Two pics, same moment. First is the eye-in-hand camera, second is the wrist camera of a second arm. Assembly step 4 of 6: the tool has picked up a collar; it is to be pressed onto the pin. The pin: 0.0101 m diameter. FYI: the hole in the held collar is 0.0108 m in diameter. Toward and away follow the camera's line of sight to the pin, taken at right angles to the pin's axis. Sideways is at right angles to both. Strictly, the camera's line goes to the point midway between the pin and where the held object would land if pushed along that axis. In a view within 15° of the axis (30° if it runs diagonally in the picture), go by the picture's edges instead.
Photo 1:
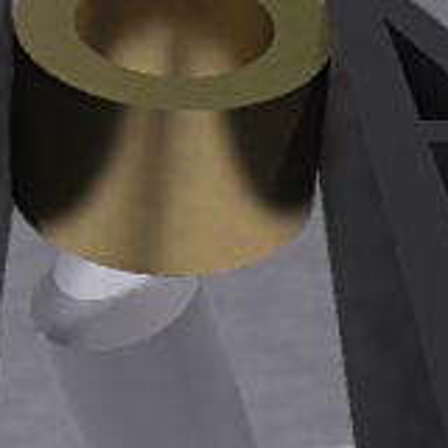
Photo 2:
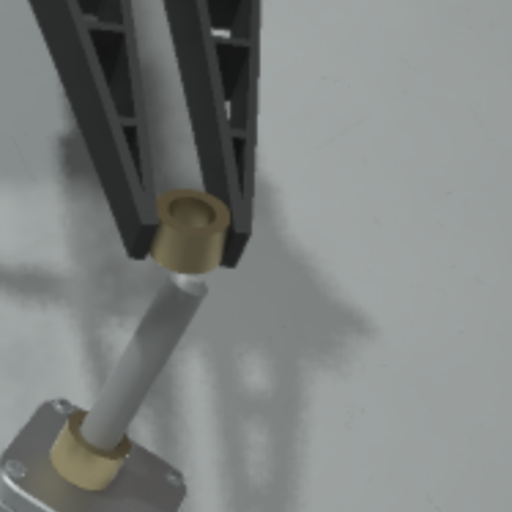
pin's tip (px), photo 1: (105, 262)
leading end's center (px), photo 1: (161, 187)
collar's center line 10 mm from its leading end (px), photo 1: (173, 33)
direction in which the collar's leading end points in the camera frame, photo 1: [-0.07, 0.84, 0.53]
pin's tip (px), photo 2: (192, 274)
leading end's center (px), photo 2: (183, 251)
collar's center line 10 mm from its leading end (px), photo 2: (191, 214)
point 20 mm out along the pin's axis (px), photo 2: (232, 200)
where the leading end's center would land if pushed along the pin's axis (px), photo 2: (174, 268)
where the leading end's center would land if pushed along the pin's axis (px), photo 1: (181, 249)
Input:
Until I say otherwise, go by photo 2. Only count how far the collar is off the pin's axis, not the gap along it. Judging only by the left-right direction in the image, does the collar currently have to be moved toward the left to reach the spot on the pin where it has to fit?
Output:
No
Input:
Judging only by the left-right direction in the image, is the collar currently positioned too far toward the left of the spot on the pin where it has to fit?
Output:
Yes
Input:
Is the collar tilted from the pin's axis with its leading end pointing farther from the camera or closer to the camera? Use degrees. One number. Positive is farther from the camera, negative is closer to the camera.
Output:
13
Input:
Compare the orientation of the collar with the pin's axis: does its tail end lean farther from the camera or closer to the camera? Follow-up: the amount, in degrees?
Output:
closer, 13°
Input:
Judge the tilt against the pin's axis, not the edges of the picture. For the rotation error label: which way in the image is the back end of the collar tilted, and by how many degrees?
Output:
Left, 13°
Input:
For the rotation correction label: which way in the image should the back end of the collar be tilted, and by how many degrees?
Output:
Right, 13°
